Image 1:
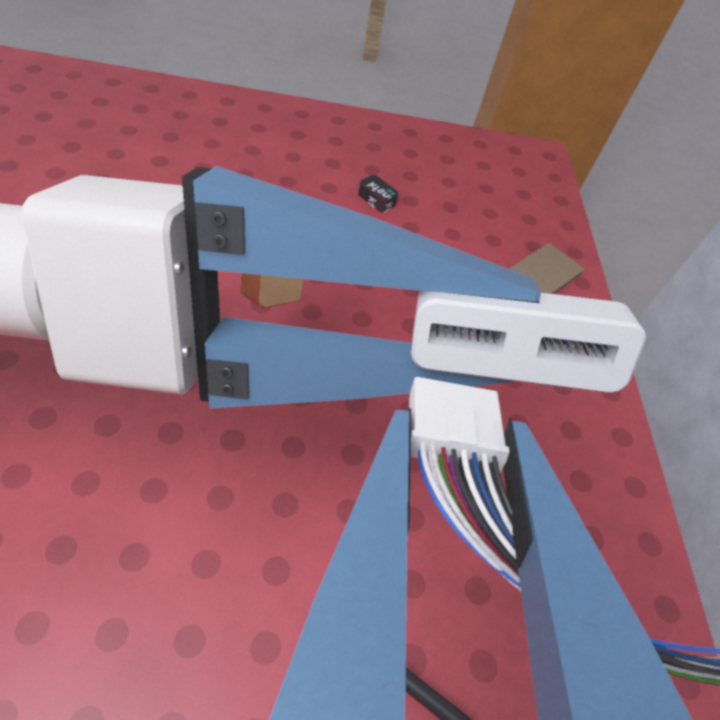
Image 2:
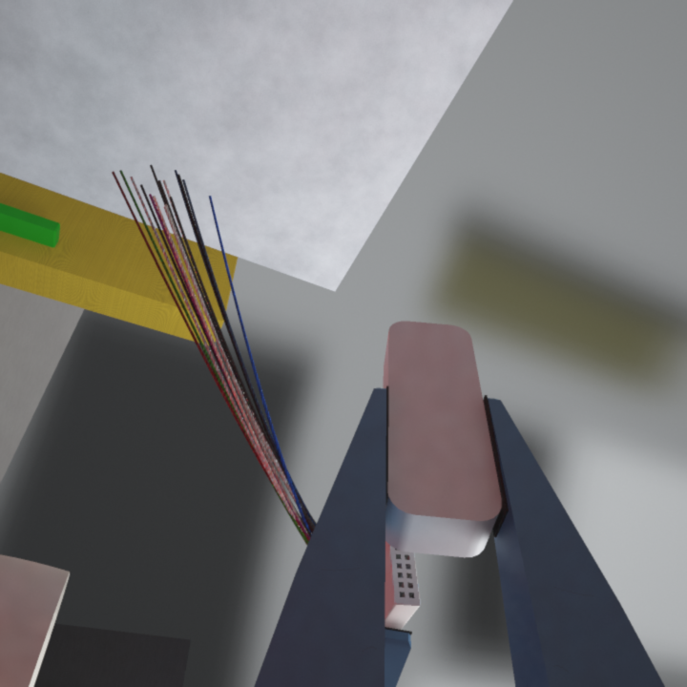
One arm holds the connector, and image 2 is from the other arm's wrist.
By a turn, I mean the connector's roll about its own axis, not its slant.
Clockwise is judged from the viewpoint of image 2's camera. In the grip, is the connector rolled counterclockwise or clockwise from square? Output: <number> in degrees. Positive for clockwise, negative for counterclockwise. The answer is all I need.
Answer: -6
